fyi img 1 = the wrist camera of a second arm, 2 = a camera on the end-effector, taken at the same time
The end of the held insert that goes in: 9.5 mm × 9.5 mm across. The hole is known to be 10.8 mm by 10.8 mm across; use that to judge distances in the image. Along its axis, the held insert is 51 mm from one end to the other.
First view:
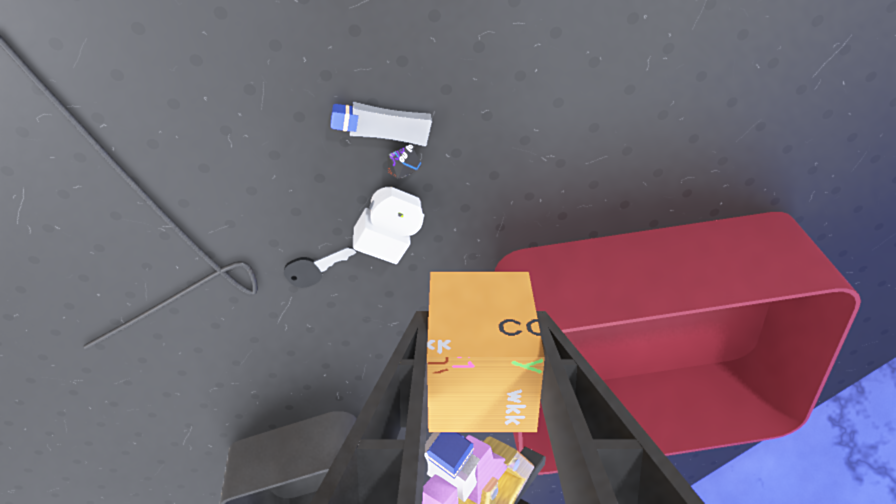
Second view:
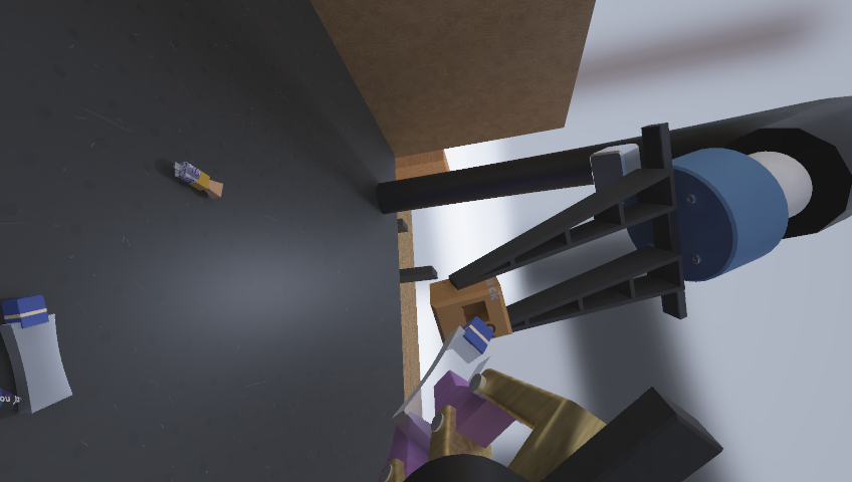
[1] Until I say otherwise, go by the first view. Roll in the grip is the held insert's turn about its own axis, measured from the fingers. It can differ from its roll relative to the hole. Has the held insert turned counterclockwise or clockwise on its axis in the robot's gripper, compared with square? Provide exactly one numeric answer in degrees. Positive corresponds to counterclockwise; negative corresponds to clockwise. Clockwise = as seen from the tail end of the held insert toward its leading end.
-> -3

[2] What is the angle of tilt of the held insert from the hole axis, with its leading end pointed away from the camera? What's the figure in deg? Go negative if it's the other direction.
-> -29

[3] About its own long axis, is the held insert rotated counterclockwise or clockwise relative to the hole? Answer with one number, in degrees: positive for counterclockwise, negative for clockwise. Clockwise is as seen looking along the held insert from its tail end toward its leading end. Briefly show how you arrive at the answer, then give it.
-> Across its leading end, its midline runs from (438, 438) to (462, 455)
Matched to the hole, that would run from (435, 447) to (465, 446)
So it's rolled about 36° counterclockwise
Final answer: 36

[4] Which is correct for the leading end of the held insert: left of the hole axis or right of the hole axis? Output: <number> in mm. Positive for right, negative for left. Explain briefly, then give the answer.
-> Leading end at (450, 446), hole at (467, 395)
Gap along the axis ≈ 20.6 mm
Pushed straight in, it lands at (450, 393)
Its miss has a component of 17.4 px left
Scale that way ≈ 3.82 px/mm
Offset = 17.4 / 3.82 = 4.6 mm
Final answer: -4.6
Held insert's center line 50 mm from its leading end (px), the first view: (452, 477)
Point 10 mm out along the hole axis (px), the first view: (467, 422)
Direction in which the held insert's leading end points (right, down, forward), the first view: [-0.02, -0.48, -0.88]
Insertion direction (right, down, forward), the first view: [0.00, -0.85, -0.53]
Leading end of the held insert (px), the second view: (478, 328)
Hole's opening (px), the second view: (475, 313)
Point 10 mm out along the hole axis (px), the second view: (479, 324)
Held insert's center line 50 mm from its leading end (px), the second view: (419, 431)
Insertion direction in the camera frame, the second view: [0.00, -0.28, 0.96]
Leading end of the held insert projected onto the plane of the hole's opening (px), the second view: (472, 305)

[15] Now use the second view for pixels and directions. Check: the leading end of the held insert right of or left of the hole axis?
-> Left

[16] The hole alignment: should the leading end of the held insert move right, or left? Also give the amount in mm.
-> Right, 0.7 mm
